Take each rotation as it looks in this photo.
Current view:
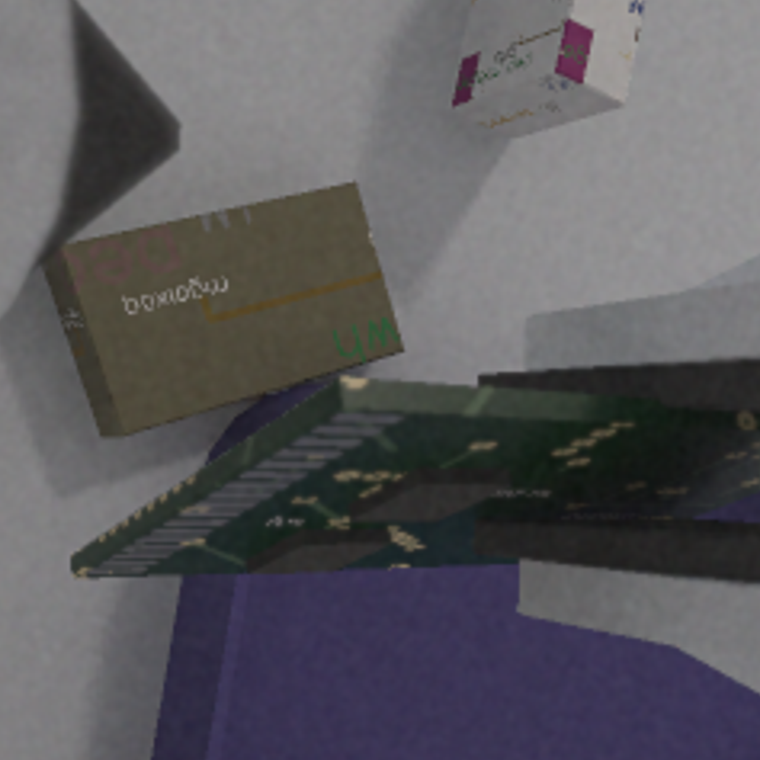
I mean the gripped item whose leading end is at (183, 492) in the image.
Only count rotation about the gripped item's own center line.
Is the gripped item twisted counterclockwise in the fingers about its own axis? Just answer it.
yes
